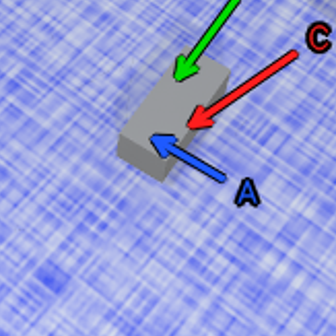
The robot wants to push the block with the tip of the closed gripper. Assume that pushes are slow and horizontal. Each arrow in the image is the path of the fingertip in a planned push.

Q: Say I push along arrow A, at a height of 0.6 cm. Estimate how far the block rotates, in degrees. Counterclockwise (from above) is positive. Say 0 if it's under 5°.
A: -27
